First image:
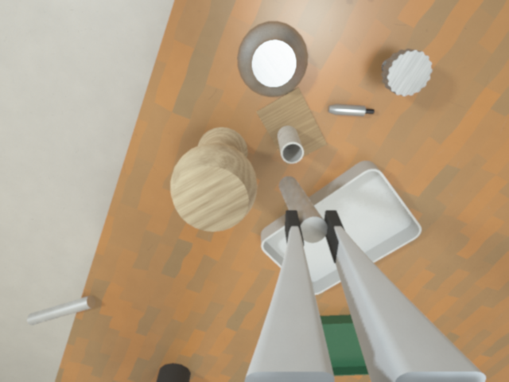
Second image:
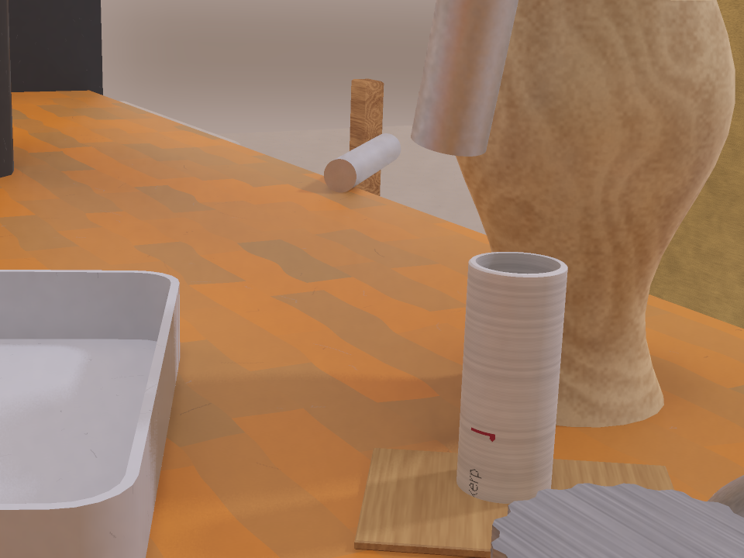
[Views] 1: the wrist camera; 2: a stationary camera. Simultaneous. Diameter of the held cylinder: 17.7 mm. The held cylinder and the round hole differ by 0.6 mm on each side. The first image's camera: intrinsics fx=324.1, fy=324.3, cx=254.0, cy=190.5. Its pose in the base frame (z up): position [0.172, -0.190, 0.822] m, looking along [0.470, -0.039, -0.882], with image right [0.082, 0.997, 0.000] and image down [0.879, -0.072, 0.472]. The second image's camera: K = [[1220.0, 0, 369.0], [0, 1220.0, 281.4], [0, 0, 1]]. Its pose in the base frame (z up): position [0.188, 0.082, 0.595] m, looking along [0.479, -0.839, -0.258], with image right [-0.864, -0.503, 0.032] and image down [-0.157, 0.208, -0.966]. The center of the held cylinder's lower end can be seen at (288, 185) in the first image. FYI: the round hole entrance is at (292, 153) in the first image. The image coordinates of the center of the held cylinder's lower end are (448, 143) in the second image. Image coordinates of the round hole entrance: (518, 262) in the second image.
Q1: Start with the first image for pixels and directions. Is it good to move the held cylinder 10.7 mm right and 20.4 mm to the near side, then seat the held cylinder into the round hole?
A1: Not yet. Tilt the held cylinder's tail end 6° left and 10° to the far side, pivoting on its tip. Then make that move, and slide it straight in.
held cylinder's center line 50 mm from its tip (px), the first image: (298, 202)
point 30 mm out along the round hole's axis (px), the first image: (295, 165)
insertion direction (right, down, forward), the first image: [0.00, -0.47, 0.88]
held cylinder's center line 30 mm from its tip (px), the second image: (474, 14)
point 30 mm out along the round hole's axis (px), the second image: (526, 128)
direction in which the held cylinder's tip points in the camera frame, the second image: [-0.16, 0.90, 0.40]
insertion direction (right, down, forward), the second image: [-0.03, 0.97, 0.26]
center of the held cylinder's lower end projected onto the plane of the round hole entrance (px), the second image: (443, 243)
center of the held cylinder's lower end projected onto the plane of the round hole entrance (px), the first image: (286, 174)
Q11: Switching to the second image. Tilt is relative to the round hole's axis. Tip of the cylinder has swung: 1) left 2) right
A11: 1
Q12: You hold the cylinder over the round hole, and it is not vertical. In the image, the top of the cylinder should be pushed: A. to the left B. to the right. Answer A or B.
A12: A
